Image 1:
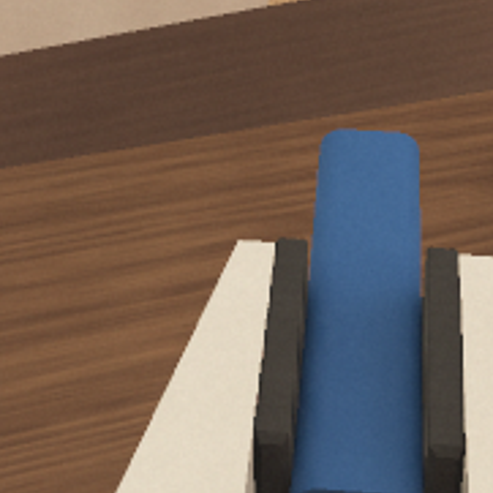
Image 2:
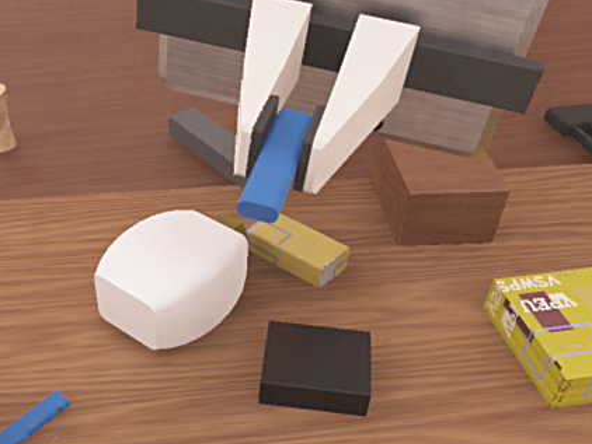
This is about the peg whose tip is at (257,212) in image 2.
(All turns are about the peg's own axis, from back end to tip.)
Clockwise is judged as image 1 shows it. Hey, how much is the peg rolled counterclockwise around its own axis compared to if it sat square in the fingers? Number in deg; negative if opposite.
0.0
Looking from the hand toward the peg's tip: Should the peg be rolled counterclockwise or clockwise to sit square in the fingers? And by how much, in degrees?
0.0 degrees
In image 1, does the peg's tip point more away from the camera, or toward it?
away
